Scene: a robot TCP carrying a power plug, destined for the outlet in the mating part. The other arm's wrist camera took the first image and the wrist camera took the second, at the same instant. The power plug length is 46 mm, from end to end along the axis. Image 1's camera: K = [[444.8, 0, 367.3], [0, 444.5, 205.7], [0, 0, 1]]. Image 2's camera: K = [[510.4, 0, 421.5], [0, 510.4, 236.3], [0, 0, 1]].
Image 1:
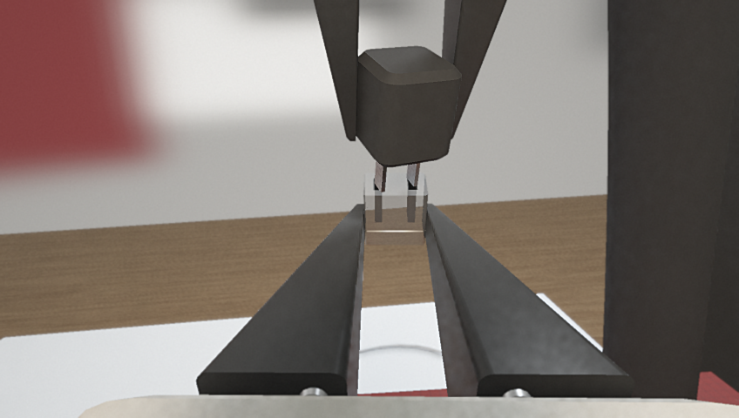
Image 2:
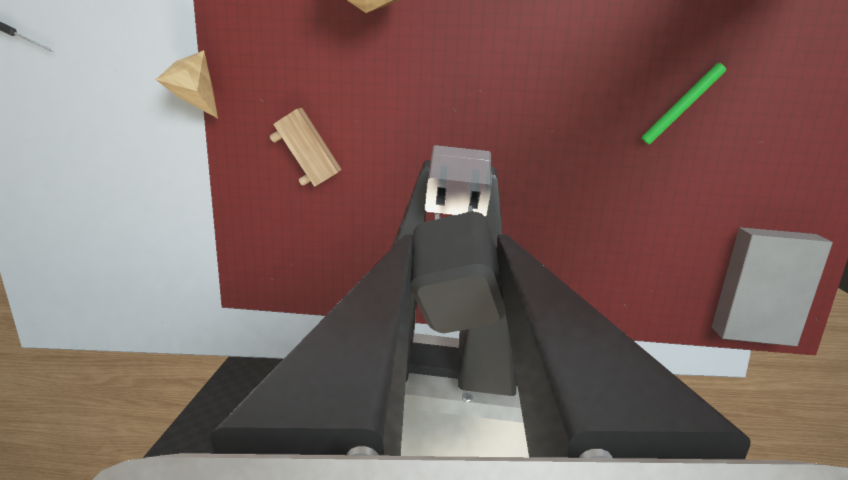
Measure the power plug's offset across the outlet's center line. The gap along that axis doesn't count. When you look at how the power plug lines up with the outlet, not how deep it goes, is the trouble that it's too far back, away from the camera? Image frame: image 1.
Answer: No

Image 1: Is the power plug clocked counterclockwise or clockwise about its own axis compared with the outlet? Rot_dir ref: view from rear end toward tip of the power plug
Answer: Counterclockwise

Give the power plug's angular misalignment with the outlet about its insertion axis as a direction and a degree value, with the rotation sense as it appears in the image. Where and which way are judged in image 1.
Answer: anticlockwise 22 deg

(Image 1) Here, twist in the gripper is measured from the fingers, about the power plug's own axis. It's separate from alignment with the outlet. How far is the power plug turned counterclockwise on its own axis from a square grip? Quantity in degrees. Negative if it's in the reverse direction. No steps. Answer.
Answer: 17

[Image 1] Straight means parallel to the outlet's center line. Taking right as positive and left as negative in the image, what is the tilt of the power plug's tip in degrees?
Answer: -4°

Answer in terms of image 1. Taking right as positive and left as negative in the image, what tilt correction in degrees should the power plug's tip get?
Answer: 4°

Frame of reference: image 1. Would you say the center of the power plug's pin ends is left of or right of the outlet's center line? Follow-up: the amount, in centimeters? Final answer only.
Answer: 0.02 cm right

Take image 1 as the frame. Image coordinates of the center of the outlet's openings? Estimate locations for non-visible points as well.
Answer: (395, 183)

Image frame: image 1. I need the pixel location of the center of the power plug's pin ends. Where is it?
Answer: (395, 185)

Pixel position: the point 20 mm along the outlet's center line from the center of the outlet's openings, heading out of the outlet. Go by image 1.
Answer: (396, 135)

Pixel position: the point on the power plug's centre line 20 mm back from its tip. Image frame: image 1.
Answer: (400, 135)

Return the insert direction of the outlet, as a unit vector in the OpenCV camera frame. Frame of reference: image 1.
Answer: [0.02, 0.81, 0.58]

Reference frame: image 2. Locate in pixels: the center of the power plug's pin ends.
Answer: (455, 215)

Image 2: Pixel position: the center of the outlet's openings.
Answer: (457, 198)

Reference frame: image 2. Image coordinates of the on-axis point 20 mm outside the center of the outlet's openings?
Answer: (455, 232)

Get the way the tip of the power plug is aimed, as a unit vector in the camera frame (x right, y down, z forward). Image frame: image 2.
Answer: [0.02, -0.65, 0.76]

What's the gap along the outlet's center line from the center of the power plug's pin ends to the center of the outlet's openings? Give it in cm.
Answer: 0.31 cm

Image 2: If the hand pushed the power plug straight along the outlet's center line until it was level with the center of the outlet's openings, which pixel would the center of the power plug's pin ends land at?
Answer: (455, 210)

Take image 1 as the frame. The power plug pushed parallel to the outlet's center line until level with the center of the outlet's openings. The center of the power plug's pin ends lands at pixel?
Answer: (395, 192)
